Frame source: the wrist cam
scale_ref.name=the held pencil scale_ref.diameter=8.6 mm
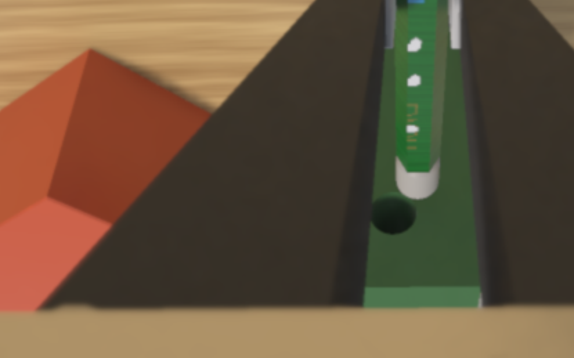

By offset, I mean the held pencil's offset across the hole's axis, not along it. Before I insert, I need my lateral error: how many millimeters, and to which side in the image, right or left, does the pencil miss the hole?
5.0 mm, right
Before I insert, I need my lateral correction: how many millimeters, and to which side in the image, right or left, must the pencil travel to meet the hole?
5.0 mm, left
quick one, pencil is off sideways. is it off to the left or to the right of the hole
to the right
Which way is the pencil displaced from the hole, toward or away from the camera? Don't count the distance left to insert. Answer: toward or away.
away
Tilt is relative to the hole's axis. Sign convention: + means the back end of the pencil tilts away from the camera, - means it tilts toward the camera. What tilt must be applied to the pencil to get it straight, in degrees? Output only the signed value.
+3
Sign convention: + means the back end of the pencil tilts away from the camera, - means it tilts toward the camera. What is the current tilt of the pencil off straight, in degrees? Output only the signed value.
-3
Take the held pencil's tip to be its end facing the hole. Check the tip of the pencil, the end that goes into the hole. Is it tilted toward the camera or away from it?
Away from it
